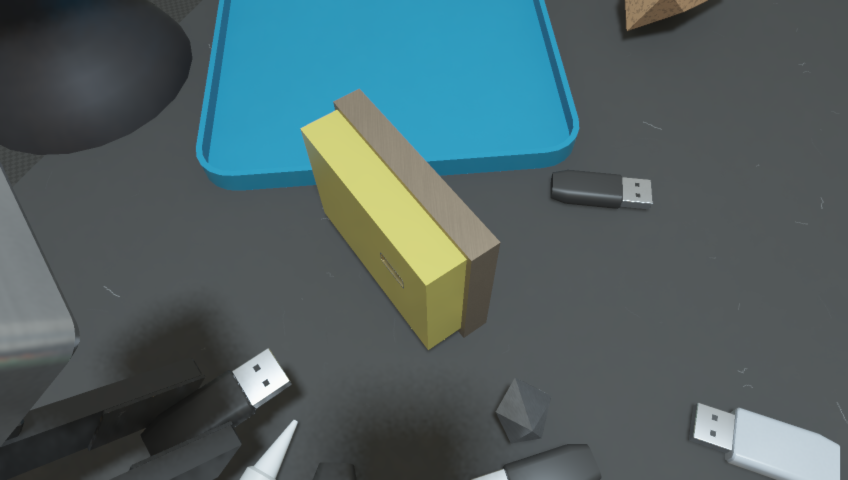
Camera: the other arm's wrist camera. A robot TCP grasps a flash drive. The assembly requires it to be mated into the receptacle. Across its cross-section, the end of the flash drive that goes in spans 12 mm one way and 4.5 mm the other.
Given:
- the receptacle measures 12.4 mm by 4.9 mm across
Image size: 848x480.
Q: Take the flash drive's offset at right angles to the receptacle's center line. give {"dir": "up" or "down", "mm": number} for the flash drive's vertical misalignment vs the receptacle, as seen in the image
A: {"dir": "down", "mm": 6.6}
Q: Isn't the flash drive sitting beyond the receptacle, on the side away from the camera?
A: No
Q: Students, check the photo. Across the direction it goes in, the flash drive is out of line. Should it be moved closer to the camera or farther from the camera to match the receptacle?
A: Farther
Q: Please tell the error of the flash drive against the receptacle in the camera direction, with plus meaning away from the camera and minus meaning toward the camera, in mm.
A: -4.9 mm
